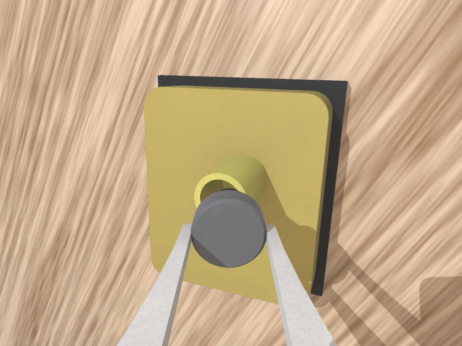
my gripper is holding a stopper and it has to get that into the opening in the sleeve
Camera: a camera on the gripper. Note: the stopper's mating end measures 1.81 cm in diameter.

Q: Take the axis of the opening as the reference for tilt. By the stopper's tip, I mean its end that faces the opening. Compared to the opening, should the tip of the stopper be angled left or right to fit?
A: Right.
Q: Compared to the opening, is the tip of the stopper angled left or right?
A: Left.
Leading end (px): [229, 204]
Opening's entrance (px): [220, 200]
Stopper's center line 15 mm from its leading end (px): [229, 219]
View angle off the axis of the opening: 30°
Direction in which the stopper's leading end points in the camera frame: [0.00, -0.28, 0.96]
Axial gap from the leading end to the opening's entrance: 5 mm
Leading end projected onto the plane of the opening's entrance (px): [233, 200]
